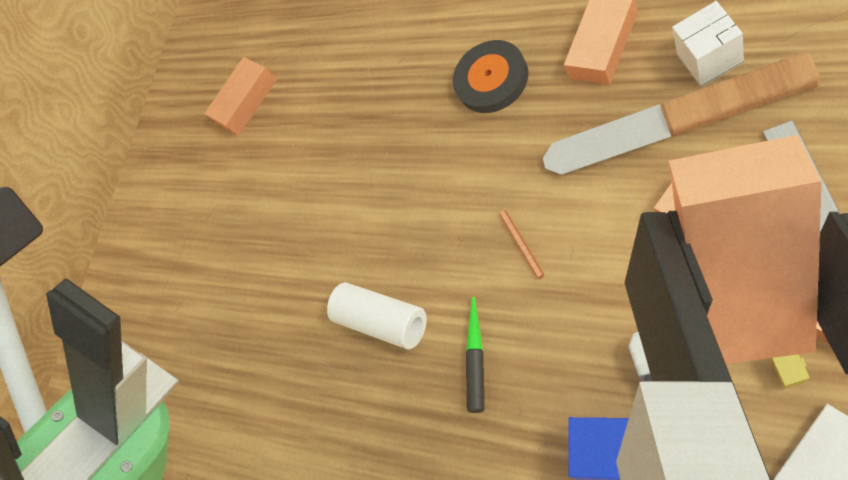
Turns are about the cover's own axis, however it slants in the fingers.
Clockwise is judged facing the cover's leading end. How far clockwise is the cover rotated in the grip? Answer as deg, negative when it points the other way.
+18
